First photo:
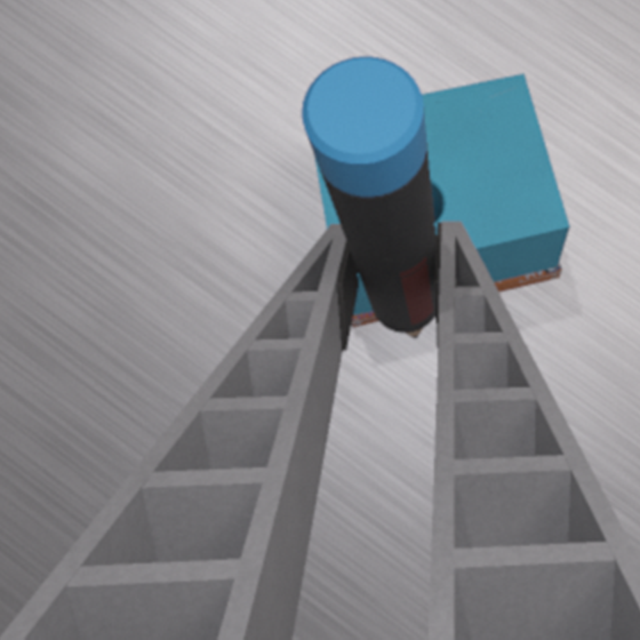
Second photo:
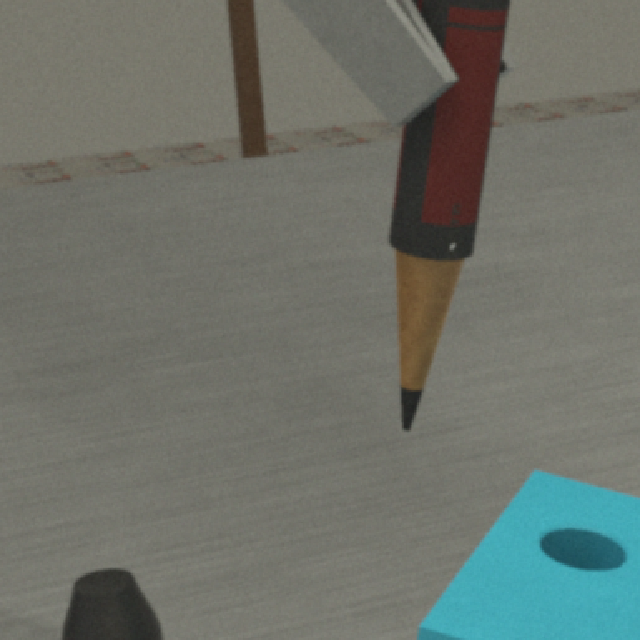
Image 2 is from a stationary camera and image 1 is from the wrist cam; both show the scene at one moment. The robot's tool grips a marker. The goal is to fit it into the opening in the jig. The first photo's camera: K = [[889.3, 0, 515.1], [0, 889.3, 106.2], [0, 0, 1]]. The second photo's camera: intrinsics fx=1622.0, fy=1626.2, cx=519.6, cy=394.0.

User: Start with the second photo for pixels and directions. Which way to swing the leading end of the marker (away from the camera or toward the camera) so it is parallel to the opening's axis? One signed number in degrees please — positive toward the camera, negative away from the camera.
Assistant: 0
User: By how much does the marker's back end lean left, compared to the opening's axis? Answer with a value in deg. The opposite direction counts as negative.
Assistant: 0
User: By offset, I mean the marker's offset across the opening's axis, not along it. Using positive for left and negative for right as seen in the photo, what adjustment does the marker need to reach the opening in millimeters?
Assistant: -37.6 mm
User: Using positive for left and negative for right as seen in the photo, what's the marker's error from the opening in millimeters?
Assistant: +37.6 mm
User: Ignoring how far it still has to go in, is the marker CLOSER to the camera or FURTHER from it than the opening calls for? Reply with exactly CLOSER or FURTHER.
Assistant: FURTHER
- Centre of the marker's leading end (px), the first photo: [415, 335]
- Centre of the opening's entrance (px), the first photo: [415, 203]
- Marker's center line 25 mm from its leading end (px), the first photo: [409, 312]
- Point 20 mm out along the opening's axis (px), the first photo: [412, 177]
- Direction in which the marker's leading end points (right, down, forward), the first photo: [-0.05, 0.46, 0.89]
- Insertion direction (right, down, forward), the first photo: [-0.05, 0.46, 0.89]
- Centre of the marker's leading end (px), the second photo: [406, 429]
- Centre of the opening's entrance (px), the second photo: [583, 547]
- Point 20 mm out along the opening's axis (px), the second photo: [601, 452]
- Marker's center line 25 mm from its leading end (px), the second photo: [422, 311]
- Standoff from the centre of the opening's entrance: 10.4 mm
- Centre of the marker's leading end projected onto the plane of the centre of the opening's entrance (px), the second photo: [399, 476]
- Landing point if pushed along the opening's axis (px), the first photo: [417, 344]
